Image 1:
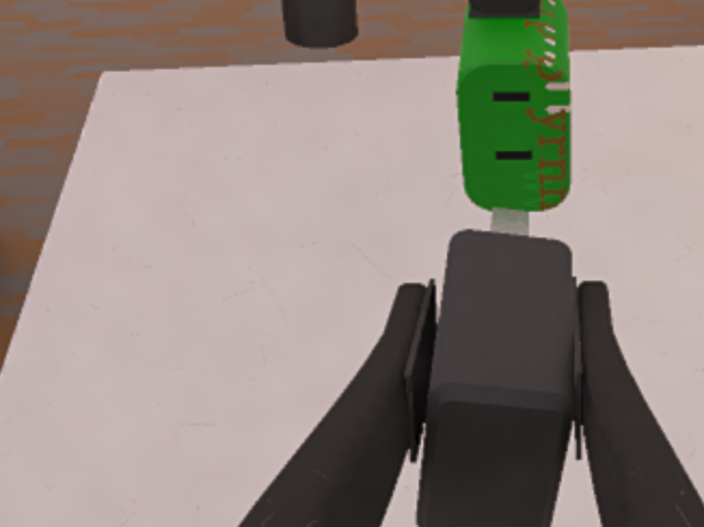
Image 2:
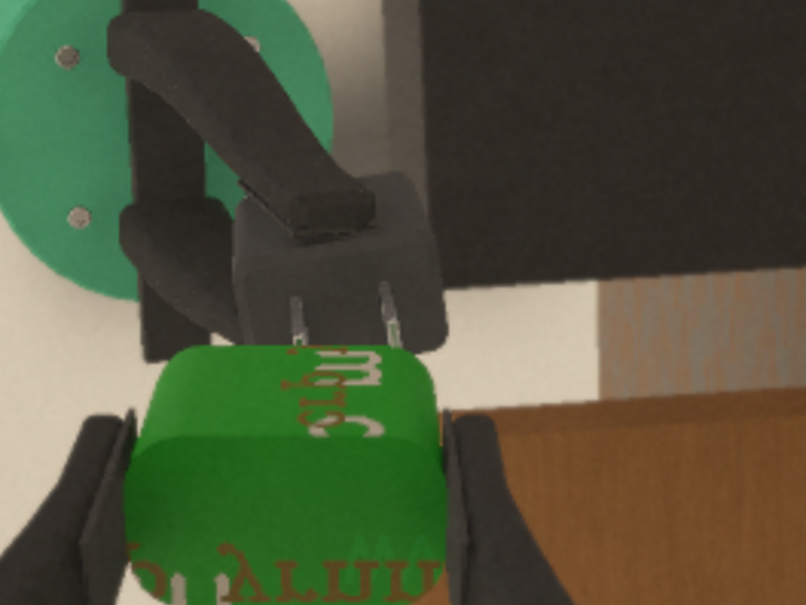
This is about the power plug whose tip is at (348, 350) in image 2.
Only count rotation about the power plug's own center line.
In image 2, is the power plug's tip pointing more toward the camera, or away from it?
Toward

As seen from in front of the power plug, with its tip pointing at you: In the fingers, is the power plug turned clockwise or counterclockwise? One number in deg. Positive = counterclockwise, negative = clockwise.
8.8

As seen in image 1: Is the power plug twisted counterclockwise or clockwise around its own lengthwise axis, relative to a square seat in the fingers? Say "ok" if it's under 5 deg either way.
Clockwise

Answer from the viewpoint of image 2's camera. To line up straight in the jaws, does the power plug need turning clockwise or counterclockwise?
Clockwise

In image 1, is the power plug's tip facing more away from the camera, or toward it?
Away
